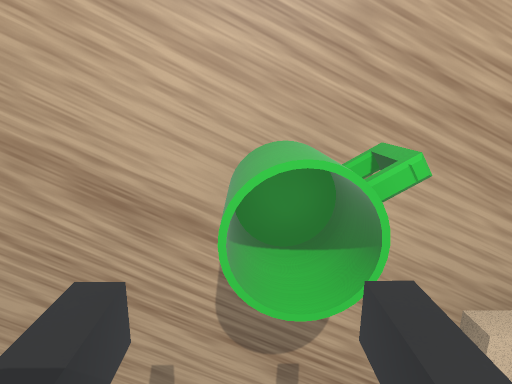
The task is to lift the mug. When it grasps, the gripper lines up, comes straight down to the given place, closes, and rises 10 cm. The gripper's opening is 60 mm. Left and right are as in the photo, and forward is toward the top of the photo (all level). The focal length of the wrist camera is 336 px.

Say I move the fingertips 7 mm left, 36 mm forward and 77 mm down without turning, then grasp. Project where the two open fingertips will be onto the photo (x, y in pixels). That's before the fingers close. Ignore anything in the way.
(163, 142) and (295, 143)

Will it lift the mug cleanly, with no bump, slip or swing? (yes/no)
no

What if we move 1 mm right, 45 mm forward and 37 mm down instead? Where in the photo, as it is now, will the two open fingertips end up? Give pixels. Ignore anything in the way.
(155, 124) and (337, 126)

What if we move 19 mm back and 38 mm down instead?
(167, 297) and (325, 296)

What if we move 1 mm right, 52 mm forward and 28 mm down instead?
(147, 103) and (347, 105)

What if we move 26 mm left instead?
(24, 314) and (261, 312)

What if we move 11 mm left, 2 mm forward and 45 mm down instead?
(138, 240) and (295, 239)

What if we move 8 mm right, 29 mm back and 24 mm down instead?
(184, 347) and (356, 345)

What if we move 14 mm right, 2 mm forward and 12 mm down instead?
(191, 279) and (395, 278)
